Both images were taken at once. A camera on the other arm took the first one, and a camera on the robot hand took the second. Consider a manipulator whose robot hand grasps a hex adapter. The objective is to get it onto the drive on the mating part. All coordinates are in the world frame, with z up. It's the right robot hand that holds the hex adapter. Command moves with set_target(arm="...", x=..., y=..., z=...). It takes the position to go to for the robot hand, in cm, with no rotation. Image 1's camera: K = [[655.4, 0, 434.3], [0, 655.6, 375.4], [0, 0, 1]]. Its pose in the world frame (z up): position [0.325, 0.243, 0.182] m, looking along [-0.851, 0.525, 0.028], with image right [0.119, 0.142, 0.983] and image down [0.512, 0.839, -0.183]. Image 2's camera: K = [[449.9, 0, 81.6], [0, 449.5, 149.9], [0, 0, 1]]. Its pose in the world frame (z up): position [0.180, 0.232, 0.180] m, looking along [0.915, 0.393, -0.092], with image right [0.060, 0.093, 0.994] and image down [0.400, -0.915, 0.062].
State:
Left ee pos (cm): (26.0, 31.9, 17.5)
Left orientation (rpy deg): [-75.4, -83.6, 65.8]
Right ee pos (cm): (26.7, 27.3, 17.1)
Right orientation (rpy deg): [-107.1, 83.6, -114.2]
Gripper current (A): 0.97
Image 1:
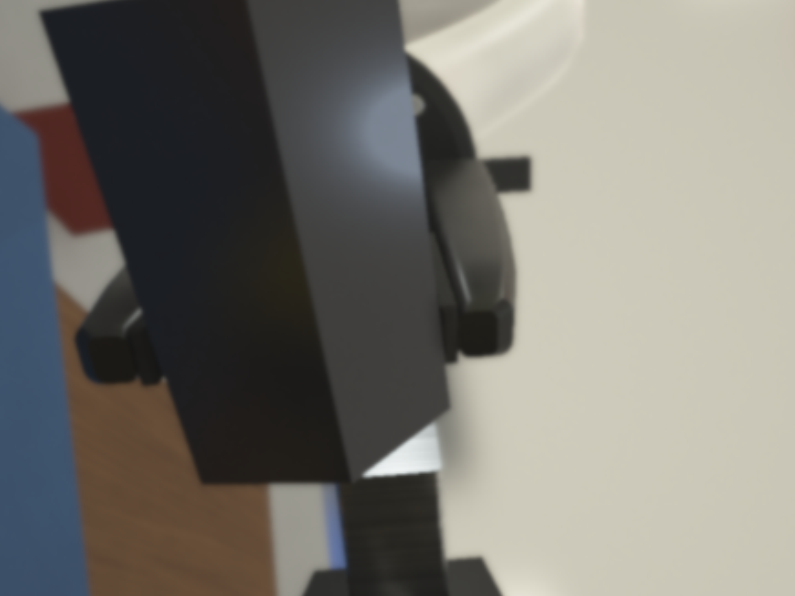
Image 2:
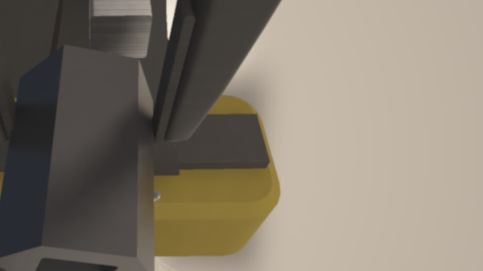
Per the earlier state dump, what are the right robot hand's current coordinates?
(26.7, 27.3, 17.1)

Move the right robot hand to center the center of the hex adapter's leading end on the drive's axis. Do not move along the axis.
set_target(arm="right", x=26.1, y=27.5, z=17.8)
